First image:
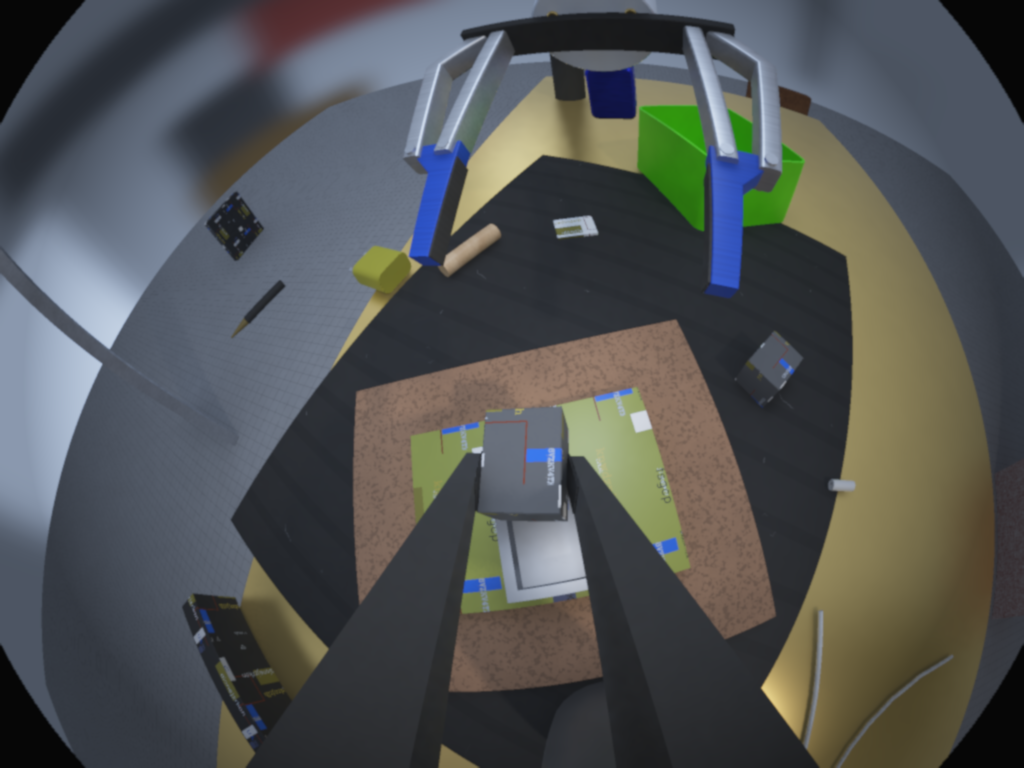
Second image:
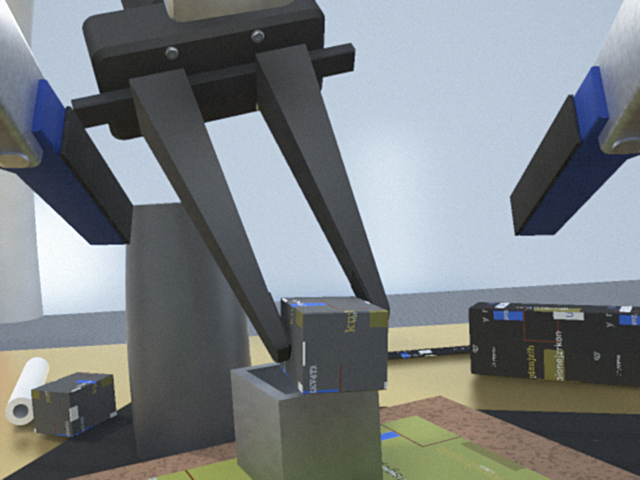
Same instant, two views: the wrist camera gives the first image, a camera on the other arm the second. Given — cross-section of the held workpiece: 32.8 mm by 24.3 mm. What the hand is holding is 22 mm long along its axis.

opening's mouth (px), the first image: (546, 537)
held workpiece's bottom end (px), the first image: (534, 475)
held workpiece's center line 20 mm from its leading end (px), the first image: (522, 460)
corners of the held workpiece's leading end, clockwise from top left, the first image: (504, 432), (568, 430), (568, 521), (498, 520)
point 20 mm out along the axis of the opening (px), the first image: (540, 533)
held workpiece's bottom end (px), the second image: (330, 378)
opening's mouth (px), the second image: (300, 374)
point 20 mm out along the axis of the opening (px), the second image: (296, 314)
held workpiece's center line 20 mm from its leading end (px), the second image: (331, 311)
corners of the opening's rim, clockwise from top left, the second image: (245, 370), (312, 358), (360, 379), (285, 394)
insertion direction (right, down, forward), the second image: [0.06, 0.99, 0.09]
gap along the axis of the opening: 4 mm
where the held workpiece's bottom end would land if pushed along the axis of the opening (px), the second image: (330, 391)
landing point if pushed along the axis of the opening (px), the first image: (535, 477)
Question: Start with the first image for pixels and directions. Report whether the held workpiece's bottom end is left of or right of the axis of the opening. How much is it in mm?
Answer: left, 3 mm
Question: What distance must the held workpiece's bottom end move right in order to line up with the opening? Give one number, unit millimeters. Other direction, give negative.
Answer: 3
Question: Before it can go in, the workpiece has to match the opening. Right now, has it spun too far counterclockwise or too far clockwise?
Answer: clockwise
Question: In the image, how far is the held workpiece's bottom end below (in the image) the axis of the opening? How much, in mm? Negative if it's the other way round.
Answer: -22
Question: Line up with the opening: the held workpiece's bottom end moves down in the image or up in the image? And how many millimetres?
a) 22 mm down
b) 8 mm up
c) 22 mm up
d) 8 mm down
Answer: a
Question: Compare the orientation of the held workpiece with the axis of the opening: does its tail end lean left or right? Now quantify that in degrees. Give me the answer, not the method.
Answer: left, 5°
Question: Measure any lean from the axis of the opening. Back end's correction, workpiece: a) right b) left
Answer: a
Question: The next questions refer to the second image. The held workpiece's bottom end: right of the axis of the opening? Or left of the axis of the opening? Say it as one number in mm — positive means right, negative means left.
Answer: 9
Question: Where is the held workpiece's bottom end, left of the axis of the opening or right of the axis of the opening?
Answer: right
